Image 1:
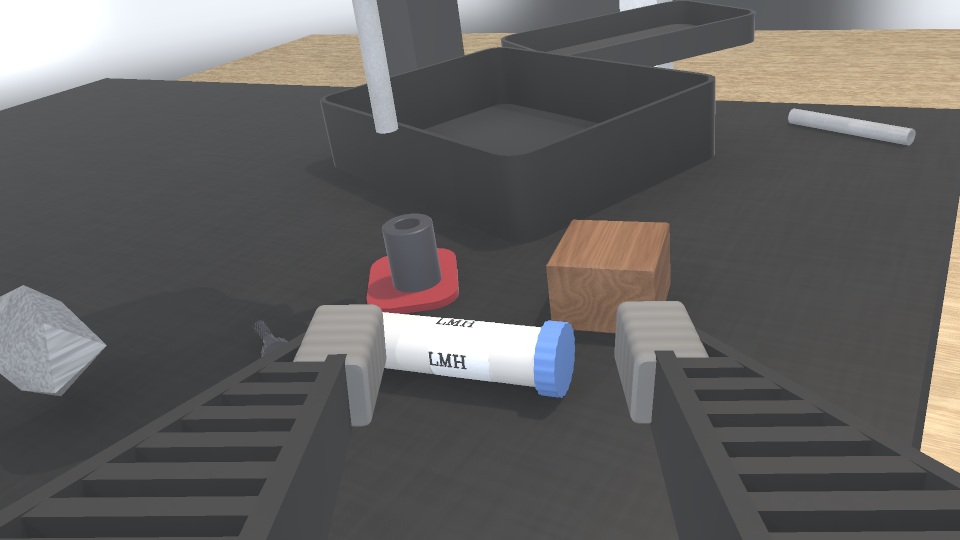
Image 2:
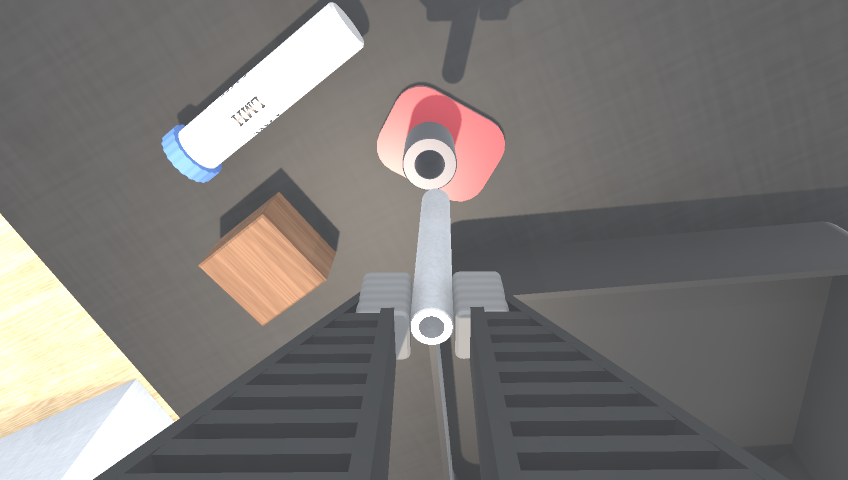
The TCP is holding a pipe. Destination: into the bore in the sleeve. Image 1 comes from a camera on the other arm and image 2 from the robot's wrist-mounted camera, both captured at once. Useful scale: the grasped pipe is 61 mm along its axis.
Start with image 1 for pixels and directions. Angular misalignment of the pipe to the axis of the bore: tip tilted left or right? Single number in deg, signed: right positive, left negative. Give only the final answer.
-0.5

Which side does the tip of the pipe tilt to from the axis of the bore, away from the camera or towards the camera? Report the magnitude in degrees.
1.3 degrees away

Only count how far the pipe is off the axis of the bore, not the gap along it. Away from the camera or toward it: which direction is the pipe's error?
Away from the camera.
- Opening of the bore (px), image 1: [406, 223]
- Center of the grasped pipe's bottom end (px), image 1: [387, 129]
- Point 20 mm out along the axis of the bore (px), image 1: [397, 171]
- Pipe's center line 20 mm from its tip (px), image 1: [376, 71]
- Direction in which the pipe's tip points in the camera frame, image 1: [0.11, 0.88, 0.47]
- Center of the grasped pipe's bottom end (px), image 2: [435, 201]
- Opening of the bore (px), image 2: [429, 164]
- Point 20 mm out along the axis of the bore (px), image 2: [429, 184]
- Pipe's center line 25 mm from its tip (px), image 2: [434, 239]
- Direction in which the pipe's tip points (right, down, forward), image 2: [0.03, -0.42, 0.91]
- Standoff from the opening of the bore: 35 mm
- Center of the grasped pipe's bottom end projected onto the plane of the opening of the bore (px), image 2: [434, 164]
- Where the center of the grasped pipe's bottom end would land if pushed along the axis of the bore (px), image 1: [404, 222]

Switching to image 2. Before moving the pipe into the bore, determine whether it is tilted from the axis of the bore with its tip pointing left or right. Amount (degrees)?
1.4 degrees right

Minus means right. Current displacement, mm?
-2 mm
